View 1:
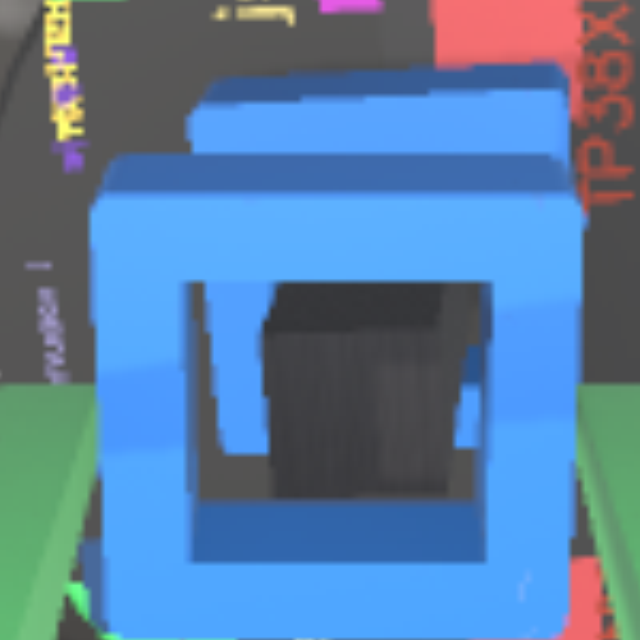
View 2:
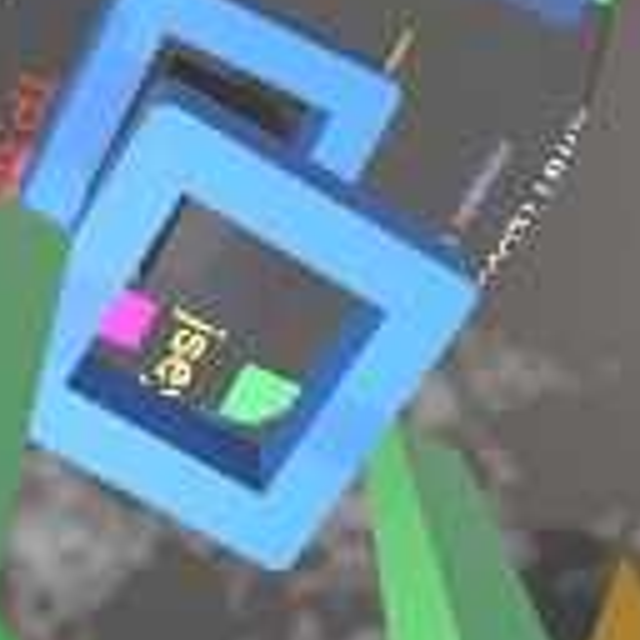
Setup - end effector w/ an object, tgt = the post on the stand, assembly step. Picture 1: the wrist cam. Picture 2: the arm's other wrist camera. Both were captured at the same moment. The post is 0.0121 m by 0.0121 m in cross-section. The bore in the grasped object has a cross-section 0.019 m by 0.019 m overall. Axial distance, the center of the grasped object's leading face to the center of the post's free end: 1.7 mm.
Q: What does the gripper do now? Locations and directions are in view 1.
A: Tilt the object's rear end 5 degrees left, pivoting on its leading end. Roll it 4 degrees counterclockwise, as seen from its rear end. Shift the object 3 mm away from the camera. Then push it straight on.
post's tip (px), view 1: [353, 415]
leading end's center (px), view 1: [337, 372]
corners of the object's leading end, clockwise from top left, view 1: [105, 153], [569, 153], [553, 575], [121, 575]
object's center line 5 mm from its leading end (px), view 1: [337, 398]
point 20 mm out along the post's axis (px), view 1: [323, 536]
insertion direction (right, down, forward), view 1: [0.10, -0.37, 0.92]
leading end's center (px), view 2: [224, 307]
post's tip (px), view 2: [235, 259]
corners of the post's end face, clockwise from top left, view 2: [204, 169], [331, 228], [265, 346], [140, 291]
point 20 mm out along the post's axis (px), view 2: [260, 352]
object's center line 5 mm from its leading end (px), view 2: [224, 328]
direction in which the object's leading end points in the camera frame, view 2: [0.00, -0.36, 0.93]
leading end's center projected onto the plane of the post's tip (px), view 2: [222, 300]
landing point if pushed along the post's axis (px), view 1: [339, 363]
